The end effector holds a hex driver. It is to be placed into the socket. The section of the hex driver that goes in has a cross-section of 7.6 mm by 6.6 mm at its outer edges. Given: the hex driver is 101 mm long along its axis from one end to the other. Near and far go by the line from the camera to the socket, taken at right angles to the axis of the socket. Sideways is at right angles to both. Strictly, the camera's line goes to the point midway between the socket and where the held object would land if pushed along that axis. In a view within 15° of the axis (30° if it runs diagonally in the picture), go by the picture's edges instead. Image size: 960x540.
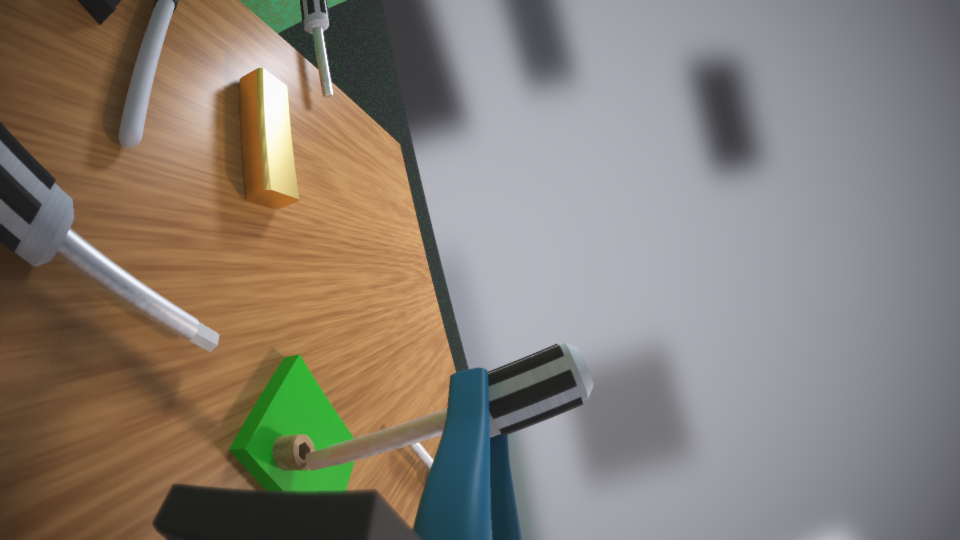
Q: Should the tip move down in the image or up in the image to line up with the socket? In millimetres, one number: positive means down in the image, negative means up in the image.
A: -4
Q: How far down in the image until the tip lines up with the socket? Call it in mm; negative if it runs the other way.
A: -4
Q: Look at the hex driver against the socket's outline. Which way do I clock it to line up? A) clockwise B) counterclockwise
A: B
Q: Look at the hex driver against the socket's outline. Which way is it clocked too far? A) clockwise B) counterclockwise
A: A
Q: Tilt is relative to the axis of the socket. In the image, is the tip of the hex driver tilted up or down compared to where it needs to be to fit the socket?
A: down
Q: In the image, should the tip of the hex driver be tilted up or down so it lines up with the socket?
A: up
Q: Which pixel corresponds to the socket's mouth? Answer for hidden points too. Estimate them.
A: (304, 452)
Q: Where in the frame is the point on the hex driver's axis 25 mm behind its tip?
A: (367, 446)
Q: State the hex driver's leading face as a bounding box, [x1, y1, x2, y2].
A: [305, 453, 315, 469]
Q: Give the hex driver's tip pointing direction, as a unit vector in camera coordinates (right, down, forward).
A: [-0.92, 0.39, 0.06]
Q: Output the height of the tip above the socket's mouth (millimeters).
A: 2
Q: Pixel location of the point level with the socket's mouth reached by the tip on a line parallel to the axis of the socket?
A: (306, 461)
